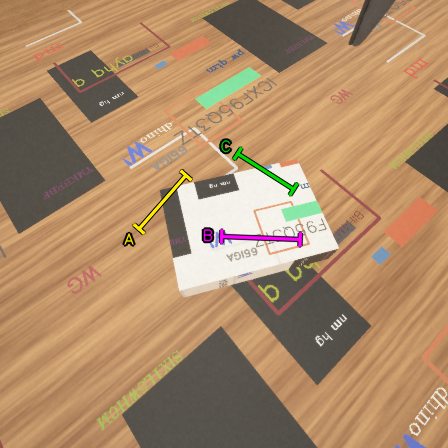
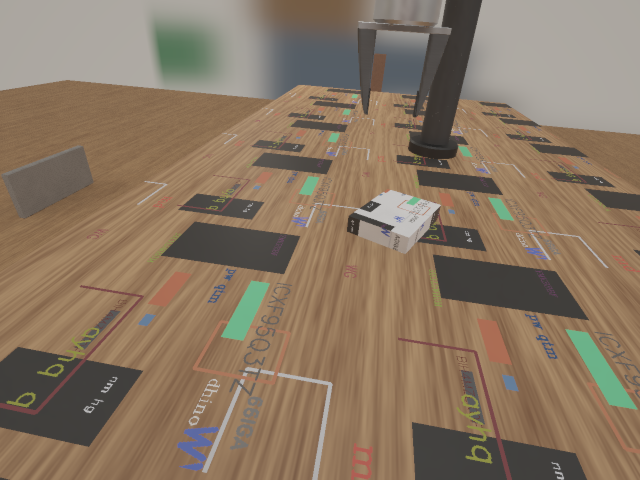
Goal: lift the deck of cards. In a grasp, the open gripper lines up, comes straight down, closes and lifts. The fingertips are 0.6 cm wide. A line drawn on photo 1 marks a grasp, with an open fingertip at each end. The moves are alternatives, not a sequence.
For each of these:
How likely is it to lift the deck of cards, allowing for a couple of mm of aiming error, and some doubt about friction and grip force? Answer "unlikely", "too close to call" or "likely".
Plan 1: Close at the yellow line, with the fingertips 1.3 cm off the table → unlikely
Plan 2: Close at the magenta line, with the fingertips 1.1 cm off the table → unlikely
